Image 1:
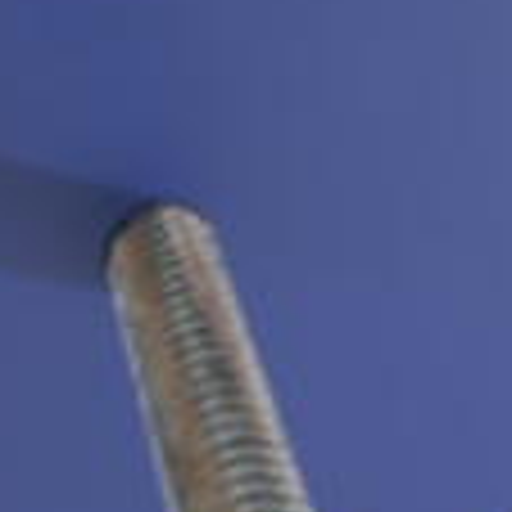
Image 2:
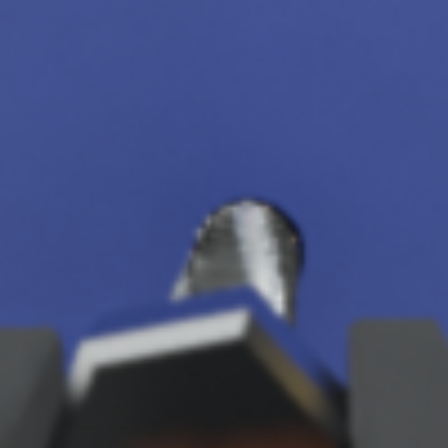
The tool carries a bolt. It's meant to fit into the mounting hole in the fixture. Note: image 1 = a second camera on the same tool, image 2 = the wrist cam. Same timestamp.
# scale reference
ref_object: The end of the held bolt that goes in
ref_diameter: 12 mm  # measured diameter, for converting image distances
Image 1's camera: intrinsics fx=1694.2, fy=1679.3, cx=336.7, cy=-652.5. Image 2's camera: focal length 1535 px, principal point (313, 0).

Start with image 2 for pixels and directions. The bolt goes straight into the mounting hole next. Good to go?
Yes. It's lined up and straight, so guide it straight in.
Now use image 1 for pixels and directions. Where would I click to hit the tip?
(159, 253)
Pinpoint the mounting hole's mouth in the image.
(157, 255)
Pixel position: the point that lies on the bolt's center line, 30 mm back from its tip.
(218, 442)
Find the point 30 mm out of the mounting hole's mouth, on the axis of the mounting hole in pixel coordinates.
(213, 444)
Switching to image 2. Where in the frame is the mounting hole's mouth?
(249, 254)
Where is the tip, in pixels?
(246, 254)
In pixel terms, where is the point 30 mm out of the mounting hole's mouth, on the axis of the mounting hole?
(237, 313)
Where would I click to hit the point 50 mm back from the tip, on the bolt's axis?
(219, 365)
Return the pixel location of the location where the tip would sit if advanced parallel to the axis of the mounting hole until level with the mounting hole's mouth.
(246, 253)
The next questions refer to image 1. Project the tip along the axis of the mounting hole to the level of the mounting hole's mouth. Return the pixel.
(159, 252)
